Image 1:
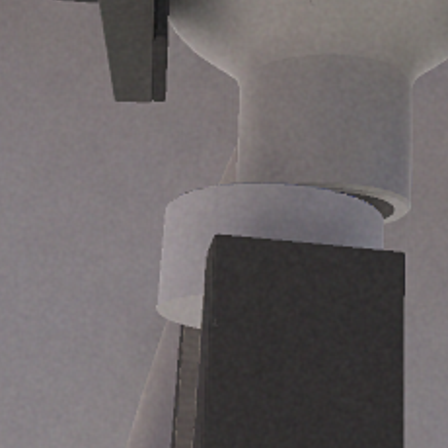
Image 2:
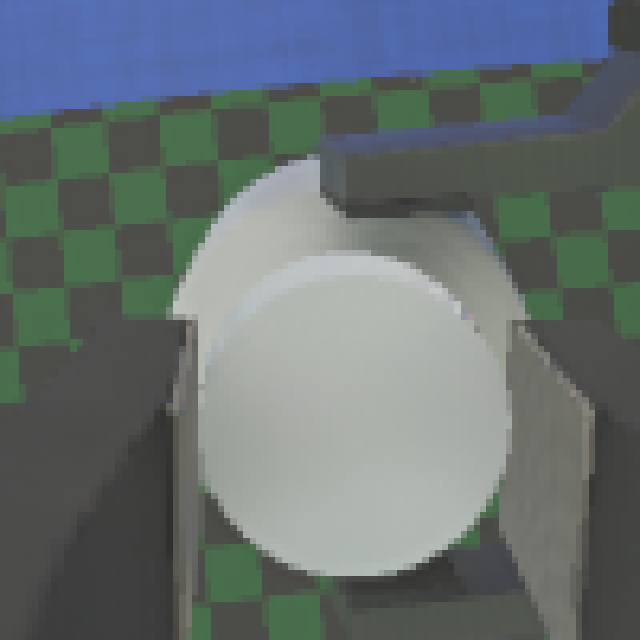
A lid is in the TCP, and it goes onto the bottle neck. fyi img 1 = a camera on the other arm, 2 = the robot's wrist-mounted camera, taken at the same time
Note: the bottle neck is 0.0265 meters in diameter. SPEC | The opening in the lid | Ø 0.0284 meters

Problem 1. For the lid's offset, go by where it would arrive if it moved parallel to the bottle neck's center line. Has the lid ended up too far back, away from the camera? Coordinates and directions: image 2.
No
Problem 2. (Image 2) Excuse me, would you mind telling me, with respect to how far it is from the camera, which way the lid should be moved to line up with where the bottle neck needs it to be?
Farther from the camera
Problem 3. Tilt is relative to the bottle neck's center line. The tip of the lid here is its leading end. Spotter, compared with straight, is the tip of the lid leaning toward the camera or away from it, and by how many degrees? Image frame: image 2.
Away from the camera, 2°
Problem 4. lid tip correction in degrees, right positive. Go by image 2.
3
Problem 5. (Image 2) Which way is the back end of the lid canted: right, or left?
It's canted right.
